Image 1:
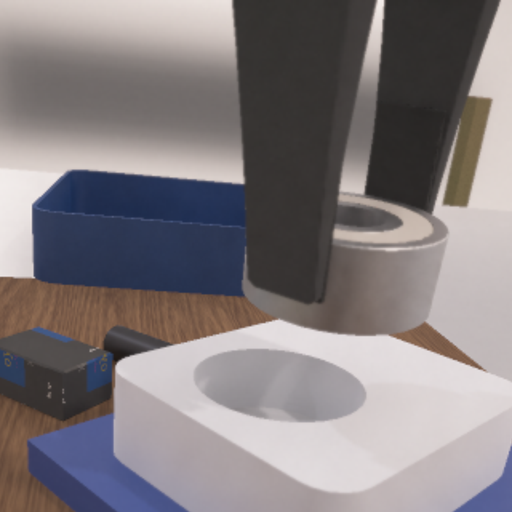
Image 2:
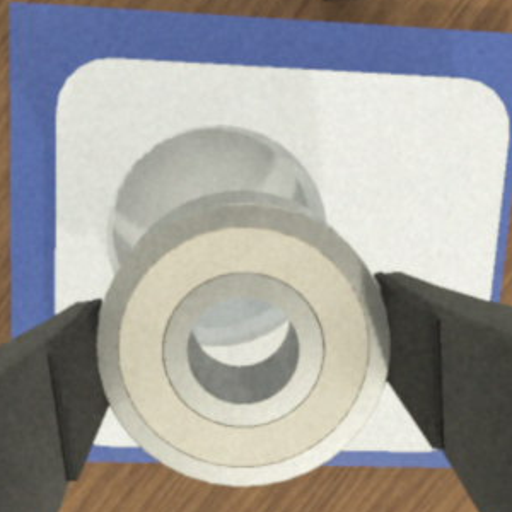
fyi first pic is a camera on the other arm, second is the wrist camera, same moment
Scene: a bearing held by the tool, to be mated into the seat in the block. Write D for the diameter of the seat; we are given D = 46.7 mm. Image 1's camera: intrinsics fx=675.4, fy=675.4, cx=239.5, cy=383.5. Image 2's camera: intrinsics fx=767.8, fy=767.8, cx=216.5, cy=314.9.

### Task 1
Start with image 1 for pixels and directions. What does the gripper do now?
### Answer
Tilt the bearing's rear end 5 degrees away from the camera, pivoting on its leading end. Shift the bearing 10.8 mm left and 5.0 mm away from the camera. Then push it straight in.
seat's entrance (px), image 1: (279, 381)
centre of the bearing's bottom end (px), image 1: (335, 294)
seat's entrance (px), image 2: (218, 238)
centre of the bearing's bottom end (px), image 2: (240, 319)
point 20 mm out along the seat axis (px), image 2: (226, 249)
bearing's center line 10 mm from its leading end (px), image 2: (241, 334)
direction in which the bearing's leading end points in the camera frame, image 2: [0.01, -0.25, 0.97]
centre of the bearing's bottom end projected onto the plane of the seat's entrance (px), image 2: (227, 293)
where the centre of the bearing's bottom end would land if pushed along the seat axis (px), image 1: (318, 395)
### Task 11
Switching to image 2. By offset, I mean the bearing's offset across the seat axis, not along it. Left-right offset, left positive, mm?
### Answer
-1.9 mm
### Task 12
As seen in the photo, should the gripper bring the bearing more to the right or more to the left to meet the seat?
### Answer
It should bring it more to the left.
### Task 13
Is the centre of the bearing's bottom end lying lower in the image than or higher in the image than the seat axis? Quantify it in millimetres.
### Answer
lower, 11.7 mm
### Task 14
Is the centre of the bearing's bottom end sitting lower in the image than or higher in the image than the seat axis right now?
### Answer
lower
